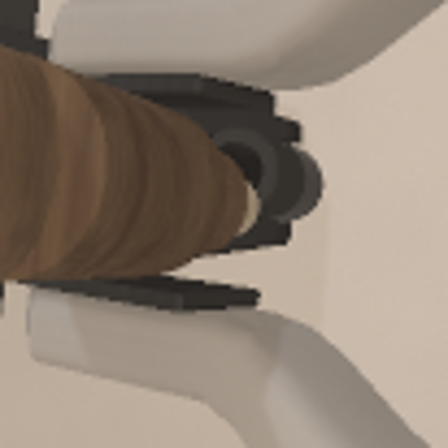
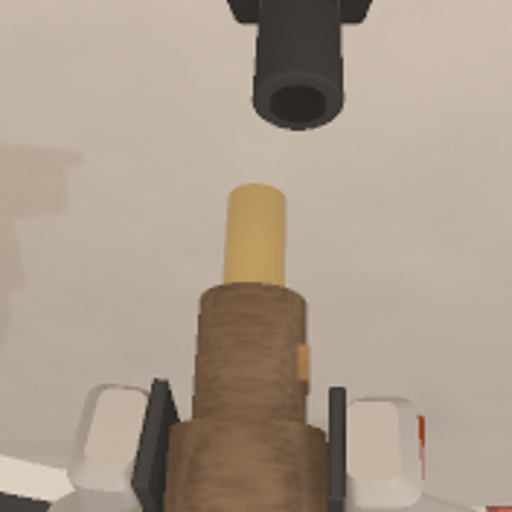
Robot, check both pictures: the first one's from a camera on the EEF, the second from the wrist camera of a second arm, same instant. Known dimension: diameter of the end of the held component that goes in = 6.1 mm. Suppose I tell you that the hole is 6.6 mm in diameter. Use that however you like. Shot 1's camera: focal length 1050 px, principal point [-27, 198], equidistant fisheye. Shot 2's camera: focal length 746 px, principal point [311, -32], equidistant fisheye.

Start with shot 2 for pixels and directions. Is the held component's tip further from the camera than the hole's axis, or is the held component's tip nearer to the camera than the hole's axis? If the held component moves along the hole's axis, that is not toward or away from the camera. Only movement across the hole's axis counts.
further

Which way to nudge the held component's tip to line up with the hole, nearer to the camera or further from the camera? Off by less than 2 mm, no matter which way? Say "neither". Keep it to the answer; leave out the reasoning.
nearer

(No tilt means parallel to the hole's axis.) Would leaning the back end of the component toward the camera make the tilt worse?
No

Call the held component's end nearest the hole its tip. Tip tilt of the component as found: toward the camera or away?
As found, the tip is tilted 1.6° toward the camera.
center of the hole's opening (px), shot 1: [235, 170]
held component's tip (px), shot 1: [230, 206]
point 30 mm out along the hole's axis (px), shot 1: [132, 144]
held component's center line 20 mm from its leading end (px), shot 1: [167, 195]
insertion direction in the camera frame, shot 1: [0.52, 0.05, 0.85]
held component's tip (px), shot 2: [257, 198]
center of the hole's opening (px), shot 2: [298, 104]
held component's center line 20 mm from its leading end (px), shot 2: [250, 380]
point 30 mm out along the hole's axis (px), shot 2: [294, 366]
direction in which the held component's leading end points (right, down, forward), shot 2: [-0.01, -0.66, 0.75]
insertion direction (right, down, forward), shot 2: [0.00, -0.64, 0.77]
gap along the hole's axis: 10.2 mm
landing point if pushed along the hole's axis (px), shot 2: [261, 122]
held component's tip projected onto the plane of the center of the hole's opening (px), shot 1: [257, 210]

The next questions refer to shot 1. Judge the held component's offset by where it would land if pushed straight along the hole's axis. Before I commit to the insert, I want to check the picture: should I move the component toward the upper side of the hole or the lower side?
Move it toward the upper side in the picture.

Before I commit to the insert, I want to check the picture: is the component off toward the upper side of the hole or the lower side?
It's off toward the lower side in the picture.
